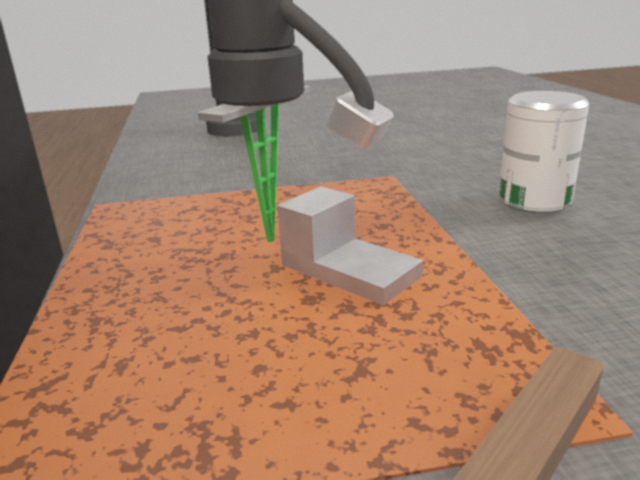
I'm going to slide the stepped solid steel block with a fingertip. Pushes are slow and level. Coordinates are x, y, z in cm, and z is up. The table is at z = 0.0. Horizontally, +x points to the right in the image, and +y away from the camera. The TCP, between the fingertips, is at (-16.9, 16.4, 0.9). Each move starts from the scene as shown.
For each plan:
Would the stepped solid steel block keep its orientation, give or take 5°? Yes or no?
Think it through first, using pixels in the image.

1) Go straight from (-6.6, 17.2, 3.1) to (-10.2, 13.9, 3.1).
Center of mass: (333, 243)
Path: (383, 211) to (345, 227)
The line of the push goes through the center of mass.
That leaves almost no lever to turn it.
Answer: Yes

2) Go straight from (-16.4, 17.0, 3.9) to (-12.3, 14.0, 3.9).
Center of mass: (333, 243)
Path: (274, 207) to (320, 219)
Looking along the push, its line passes 0.1 cm left of the center of mass.
That leaves almost no lever to turn it.
Answer: Yes

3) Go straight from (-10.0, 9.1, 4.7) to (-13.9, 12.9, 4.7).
Center of mass: (333, 243)
Path: (350, 233) to (299, 216)
Looking along the push, its line passes 2.0 cm left of the center of mass.
Pushing on the left turns it clockwise.
Answer: No

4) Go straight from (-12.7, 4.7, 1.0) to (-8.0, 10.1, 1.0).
Center of mass: (333, 243)
Path: (316, 307) to (374, 270)
Looking along the push, its line passes 4.3 cm right of the center of mass.
Pushing on the right turns it counterclockwise.
Answer: No

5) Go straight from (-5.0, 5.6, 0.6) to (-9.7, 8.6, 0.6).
Center of mass: (333, 243)
Path: (420, 302) to (355, 284)
Looking along the push, its line passes 2.9 cm left of the center of mass.
Pushing on the left turns it clockwise.
Answer: No

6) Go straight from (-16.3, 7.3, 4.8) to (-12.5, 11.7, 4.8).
Center of mass: (333, 243)
Path: (265, 246) to (317, 220)
Looking along the push, its line passes 0.1 cm left of the center of mass.
That leaves almost no lever to turn it.
Answer: Yes
